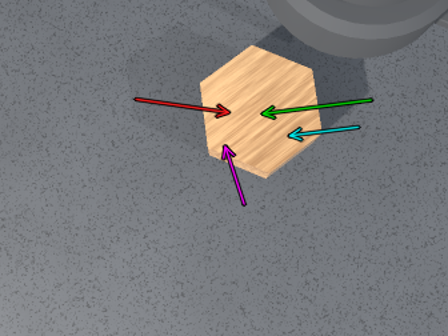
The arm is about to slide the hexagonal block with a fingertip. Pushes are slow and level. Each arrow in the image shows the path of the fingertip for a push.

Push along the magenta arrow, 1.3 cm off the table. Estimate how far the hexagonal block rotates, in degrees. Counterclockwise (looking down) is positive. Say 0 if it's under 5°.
-13
